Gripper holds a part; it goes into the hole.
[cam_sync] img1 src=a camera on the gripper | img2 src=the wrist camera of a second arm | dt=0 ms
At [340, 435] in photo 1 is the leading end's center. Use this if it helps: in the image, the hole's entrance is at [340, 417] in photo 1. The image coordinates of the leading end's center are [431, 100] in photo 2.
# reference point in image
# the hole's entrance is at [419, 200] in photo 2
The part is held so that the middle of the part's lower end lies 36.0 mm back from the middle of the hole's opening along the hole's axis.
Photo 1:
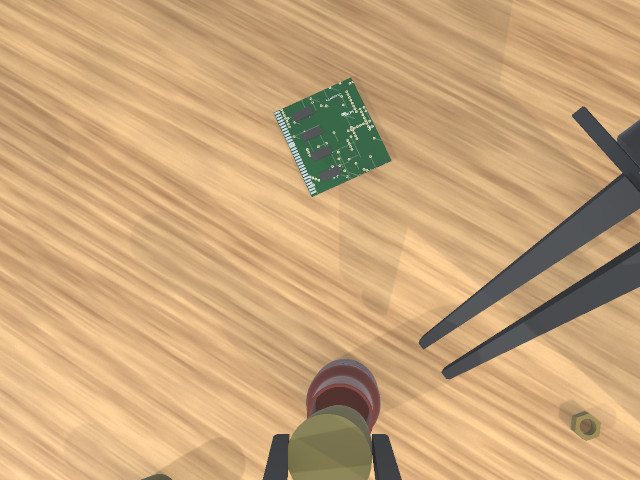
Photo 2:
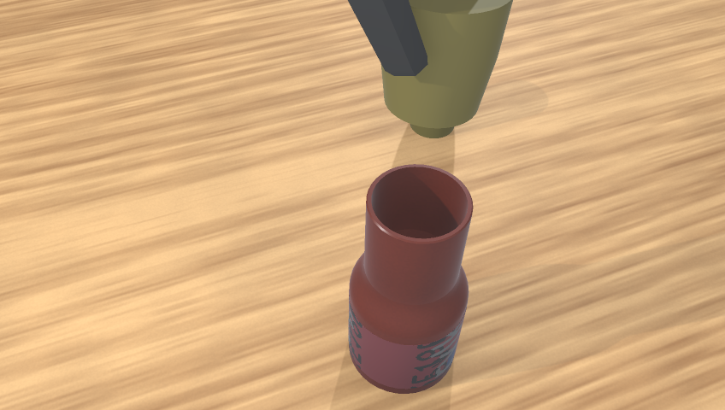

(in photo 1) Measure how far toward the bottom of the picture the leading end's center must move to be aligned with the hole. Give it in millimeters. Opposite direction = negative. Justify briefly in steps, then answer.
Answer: Leading end at [340, 435], hole at [340, 417]
Gap along the axis ≈ 36.0 mm
Pushed straight in, it lands at [343, 416]
Its miss has a component of 1.1 px toward the top of the picture
Scale that way ≈ 2.39 px/mm
Offset = 1.1 / 2.39 = 0.5 mm
So: 0.5
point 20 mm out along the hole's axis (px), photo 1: [338, 427]
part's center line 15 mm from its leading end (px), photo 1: [334, 446]
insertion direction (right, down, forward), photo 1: [0.07, 0.14, 0.99]
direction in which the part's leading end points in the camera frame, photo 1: [0.16, 0.10, 0.98]
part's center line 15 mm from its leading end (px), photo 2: [439, 41]
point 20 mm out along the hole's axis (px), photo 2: [426, 147]
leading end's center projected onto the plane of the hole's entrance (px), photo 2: [418, 204]
